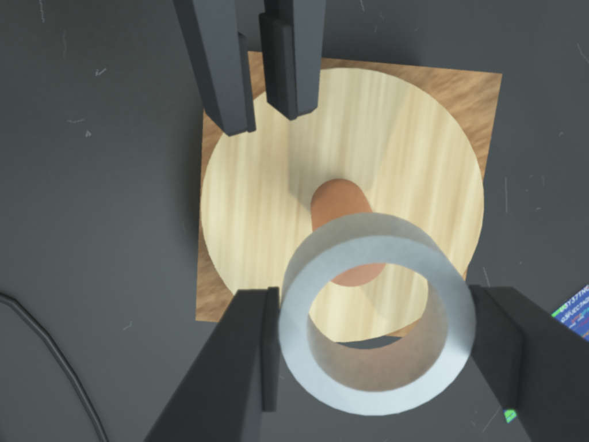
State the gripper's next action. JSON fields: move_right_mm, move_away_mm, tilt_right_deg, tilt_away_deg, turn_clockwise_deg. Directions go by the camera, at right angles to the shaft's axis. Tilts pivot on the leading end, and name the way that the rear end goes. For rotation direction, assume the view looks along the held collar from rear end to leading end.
{"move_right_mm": -0.8, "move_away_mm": -2.3, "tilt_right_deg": 0, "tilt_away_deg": 0, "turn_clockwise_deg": 0}
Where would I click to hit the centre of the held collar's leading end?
[366, 294]
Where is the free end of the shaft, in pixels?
[351, 252]
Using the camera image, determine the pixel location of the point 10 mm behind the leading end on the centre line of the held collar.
[371, 312]
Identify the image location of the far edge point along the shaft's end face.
[360, 285]
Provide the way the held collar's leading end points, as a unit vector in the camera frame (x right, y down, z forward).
[0.00, -0.27, 0.96]
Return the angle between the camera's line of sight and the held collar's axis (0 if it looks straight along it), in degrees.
24
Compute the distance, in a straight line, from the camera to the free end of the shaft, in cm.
15.2 cm
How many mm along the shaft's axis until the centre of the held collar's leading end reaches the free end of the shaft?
24.4 mm
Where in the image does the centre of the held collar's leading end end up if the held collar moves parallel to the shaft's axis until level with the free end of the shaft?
[356, 259]
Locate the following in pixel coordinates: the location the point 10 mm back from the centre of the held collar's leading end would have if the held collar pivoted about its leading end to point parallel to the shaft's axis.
[371, 312]
